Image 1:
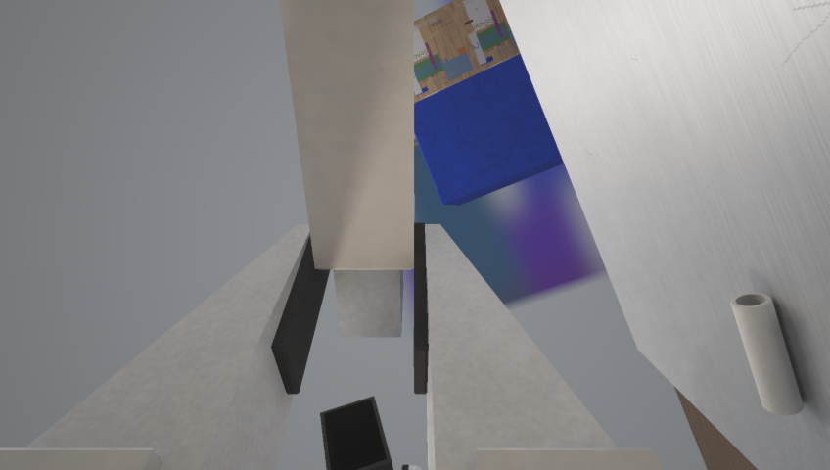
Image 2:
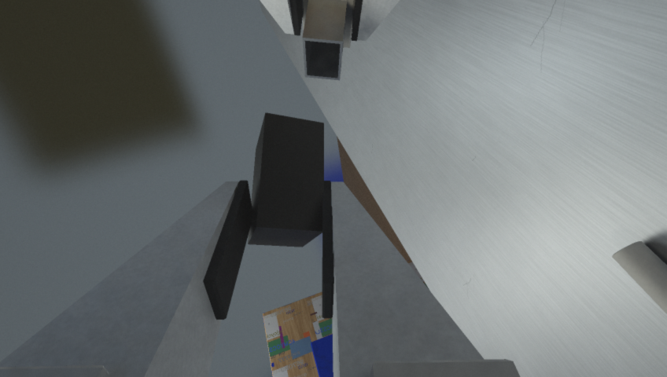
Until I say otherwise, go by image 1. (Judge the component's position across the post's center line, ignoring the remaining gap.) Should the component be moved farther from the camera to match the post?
Yes
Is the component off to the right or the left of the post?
It's off to the left.
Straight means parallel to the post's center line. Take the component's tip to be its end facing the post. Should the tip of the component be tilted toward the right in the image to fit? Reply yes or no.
yes
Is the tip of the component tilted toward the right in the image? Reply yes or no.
no
